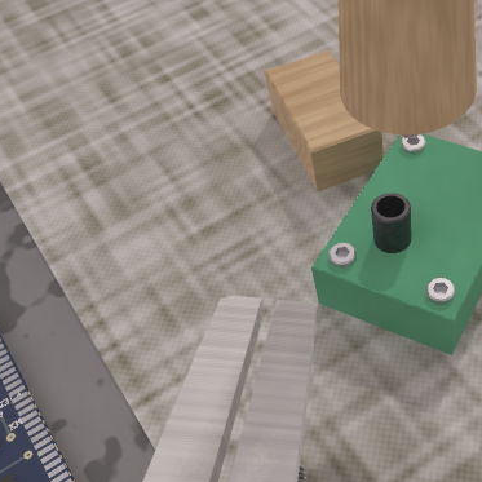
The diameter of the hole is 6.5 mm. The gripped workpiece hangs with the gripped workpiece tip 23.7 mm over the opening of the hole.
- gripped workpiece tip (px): (409, 128)
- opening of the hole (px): (390, 206)
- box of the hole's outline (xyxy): [376, 195, 405, 217]
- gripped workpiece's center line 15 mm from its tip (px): (407, 67)
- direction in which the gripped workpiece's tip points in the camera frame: [0.04, 0.58, 0.82]
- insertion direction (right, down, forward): [0.04, 0.58, 0.82]
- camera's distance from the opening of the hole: 16.7 cm
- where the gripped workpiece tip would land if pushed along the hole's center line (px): (411, 207)
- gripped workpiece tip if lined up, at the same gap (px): (385, 128)
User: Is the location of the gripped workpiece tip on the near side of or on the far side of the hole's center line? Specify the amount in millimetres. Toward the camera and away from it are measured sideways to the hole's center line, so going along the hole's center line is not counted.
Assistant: near side, 0.5 mm
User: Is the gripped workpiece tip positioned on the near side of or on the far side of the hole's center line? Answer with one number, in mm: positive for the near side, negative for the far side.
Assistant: 0.5
